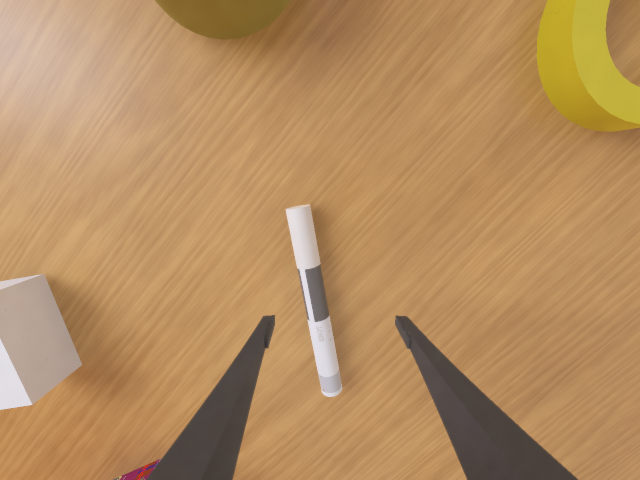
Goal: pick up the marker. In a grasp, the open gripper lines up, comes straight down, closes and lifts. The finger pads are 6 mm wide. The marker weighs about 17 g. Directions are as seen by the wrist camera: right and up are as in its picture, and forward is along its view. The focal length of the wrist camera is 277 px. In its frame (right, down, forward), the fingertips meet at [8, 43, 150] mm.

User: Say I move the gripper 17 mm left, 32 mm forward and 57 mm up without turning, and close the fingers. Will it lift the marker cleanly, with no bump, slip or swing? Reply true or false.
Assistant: true

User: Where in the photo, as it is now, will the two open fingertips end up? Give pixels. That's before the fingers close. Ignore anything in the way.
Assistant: [256, 218] and [355, 219]
